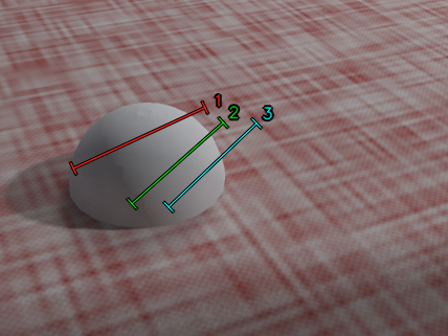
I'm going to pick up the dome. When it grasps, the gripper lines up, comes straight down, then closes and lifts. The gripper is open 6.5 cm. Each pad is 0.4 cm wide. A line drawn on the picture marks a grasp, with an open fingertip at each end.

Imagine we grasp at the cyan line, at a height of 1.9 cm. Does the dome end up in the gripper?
No.
